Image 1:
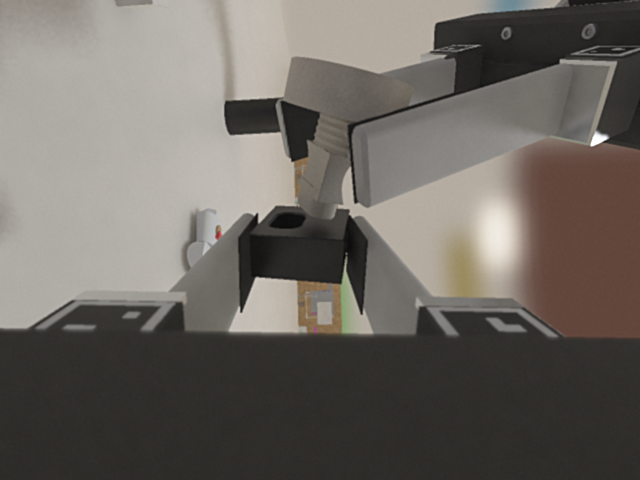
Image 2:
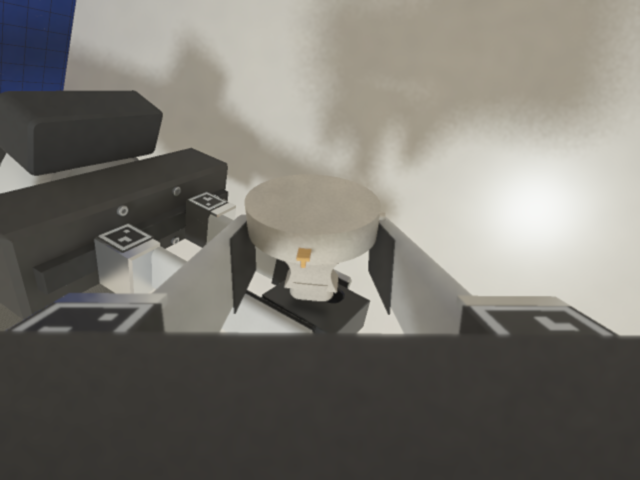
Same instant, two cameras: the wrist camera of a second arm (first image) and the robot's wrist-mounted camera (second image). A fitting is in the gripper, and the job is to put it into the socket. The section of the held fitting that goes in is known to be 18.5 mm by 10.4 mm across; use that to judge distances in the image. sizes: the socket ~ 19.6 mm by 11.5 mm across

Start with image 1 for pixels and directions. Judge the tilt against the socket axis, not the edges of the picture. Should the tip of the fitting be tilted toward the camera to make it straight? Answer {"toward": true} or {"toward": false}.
{"toward": true}
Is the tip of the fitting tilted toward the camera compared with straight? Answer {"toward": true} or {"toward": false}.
{"toward": false}
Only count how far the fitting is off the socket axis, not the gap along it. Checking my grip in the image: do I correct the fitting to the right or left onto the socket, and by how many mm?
Left, 9.9 mm
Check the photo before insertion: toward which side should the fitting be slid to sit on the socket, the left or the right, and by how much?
The left, 9.9 mm
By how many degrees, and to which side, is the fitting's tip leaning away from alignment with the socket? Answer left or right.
13 degrees, left
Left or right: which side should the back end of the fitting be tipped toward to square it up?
Left
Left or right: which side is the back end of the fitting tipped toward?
Right
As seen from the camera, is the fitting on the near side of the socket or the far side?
near
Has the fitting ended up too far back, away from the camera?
No
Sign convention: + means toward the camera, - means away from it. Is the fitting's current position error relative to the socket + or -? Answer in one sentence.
The error is +.
